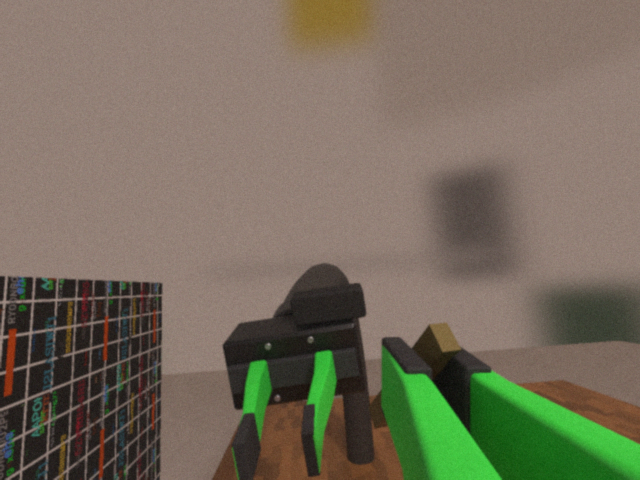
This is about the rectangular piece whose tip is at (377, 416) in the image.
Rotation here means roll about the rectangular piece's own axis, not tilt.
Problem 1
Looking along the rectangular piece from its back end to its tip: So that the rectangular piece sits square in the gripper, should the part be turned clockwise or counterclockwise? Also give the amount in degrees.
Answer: 10 degrees clockwise
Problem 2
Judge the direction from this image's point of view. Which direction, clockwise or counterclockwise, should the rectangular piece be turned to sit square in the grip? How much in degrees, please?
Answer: 10 degrees clockwise
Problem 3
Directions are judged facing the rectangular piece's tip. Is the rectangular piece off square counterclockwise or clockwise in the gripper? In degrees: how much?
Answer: 10 degrees clockwise
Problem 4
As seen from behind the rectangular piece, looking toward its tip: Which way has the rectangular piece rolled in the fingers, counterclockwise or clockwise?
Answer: counterclockwise
